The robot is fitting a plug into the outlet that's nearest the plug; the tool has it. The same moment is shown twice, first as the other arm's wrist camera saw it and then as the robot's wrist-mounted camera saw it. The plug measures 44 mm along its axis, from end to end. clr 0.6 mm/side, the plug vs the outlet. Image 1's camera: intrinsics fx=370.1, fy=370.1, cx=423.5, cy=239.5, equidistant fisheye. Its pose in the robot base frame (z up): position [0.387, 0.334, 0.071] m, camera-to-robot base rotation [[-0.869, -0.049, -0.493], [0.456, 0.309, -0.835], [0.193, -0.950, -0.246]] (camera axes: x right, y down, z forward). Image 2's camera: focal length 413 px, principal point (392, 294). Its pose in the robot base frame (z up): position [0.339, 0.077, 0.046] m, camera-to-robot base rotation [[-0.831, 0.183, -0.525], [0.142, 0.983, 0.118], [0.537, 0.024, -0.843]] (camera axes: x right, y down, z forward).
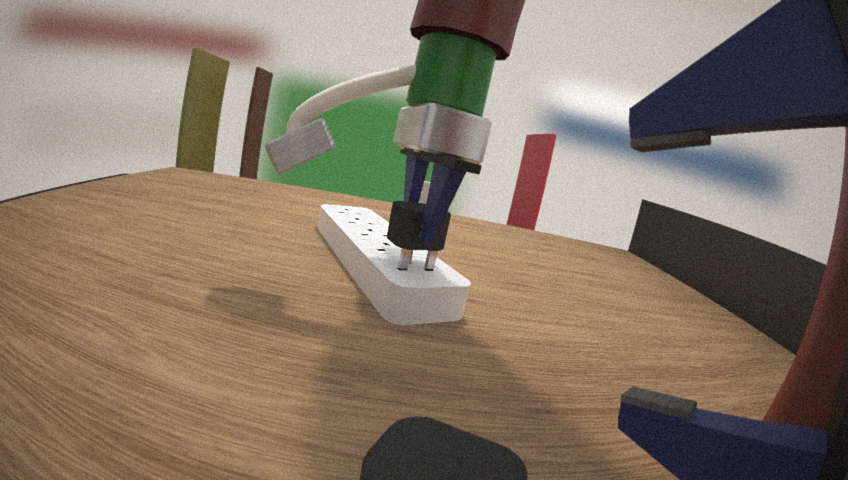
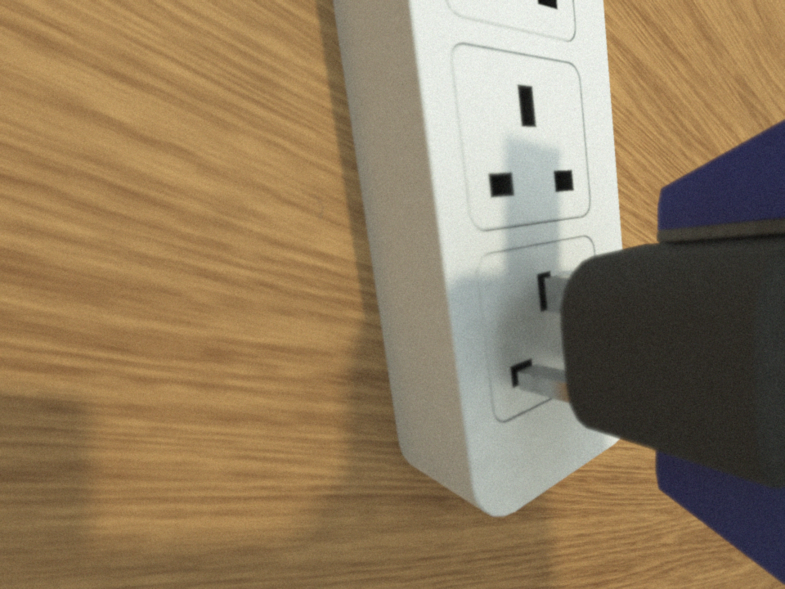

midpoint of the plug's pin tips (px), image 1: (410, 263)
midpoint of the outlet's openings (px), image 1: (410, 264)
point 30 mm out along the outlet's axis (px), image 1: (417, 227)
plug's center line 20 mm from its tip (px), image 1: (415, 238)
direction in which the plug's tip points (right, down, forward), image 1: [-0.20, 0.95, 0.25]
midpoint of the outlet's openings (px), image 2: (548, 322)
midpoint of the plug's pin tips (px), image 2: (552, 324)
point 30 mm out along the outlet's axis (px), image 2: (692, 335)
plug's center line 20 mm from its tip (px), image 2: (640, 333)
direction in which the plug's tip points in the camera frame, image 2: [-0.54, -0.03, 0.84]
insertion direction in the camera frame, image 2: [-0.54, -0.02, 0.84]
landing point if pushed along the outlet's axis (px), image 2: (548, 324)
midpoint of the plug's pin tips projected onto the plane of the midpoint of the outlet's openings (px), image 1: (410, 265)
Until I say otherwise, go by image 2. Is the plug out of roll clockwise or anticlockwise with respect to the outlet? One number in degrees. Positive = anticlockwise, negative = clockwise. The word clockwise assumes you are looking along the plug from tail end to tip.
0
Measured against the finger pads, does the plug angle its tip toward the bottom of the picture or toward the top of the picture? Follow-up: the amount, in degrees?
1° up
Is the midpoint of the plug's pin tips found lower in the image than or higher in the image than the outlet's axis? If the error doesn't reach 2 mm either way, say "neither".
neither
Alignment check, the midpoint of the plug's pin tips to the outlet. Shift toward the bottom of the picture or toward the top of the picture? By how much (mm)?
0.5 mm up
